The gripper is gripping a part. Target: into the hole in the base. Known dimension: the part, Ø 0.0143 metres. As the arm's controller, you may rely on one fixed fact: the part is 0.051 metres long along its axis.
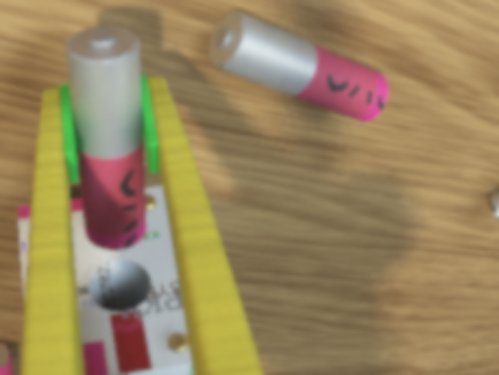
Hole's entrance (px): x=119, y=285
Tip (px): x=115, y=229
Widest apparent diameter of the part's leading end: 62 px
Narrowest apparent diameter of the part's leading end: 43 px
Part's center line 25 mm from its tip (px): x=109, y=145
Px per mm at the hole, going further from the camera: 3.4

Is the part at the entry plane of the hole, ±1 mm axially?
No
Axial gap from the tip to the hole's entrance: 16.0 mm
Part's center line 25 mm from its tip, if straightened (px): x=107, y=156
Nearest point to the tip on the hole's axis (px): x=115, y=247

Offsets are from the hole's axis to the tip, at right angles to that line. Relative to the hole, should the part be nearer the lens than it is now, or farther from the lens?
Nearer

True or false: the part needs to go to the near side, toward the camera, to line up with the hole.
True

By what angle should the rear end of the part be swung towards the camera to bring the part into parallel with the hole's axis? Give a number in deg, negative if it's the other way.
8.1
